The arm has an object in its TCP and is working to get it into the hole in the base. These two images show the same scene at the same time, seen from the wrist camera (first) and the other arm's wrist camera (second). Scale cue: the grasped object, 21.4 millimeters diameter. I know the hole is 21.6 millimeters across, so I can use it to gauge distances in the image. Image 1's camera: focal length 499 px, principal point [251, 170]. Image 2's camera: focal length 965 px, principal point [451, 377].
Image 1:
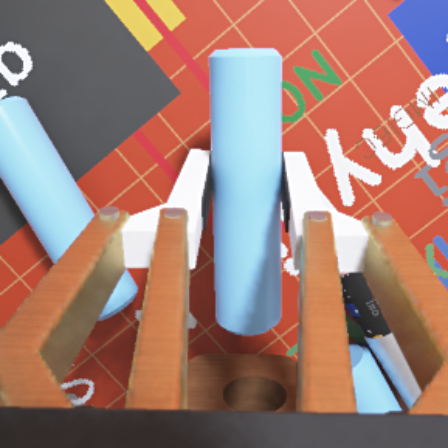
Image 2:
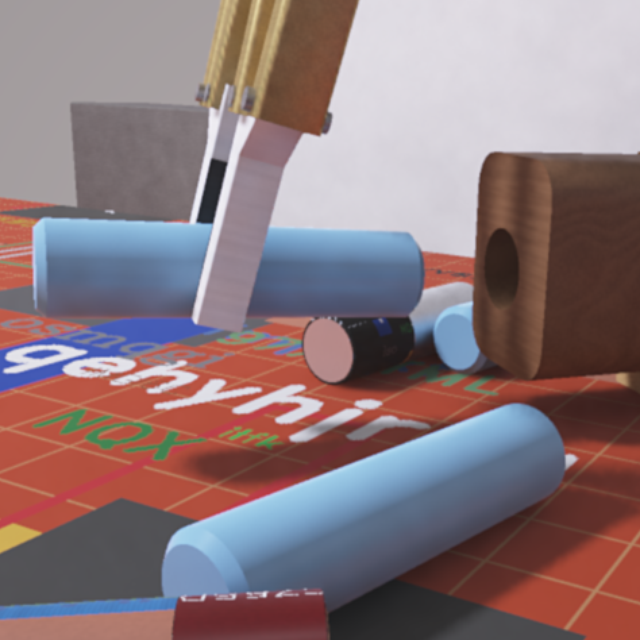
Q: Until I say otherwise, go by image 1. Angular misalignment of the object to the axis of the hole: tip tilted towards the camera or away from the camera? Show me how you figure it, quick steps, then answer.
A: If it were straight, the object would be seen about 64° from end-on
It's seen about 61° from end-on
Its tail end leans 64 - 61 = 3° towards the camera, so its tip points away from the camera
Answer: away

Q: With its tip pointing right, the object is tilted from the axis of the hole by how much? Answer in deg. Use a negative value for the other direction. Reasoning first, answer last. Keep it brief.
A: Tip at [248, 321]
50 mm back along its center line: [246, 173]
If it were straight, that would be at [251, 171]
The difference has a component of 5.2 px left
At about 3.22 px/mm, that's 5.2 / 3.22 = 1.6 mm
Its tail end leans asin(1.6 / 50) = 2° that way, so its tip points right
Answer: 2

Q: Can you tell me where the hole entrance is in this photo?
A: [254, 394]

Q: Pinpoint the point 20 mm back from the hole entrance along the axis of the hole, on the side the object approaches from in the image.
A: [256, 338]

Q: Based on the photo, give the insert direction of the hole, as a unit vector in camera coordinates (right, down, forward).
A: [-0.02, 0.99, 0.16]

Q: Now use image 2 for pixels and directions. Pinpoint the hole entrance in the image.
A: [501, 269]

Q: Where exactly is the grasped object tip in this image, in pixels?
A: [411, 274]

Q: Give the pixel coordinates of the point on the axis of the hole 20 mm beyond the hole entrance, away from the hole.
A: [430, 271]

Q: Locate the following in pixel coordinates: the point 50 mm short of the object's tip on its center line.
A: [209, 271]

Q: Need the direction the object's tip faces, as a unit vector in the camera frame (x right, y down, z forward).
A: [0.91, -0.03, 0.42]

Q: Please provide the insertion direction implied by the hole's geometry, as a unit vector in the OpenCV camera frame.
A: [0.93, -0.07, 0.37]

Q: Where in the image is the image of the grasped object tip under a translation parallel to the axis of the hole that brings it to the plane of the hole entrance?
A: [505, 271]

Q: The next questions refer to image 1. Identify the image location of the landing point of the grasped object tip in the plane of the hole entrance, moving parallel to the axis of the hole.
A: [246, 393]

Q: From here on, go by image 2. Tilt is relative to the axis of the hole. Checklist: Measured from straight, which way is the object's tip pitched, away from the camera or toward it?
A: The tip is pitched 2° away from the camera.
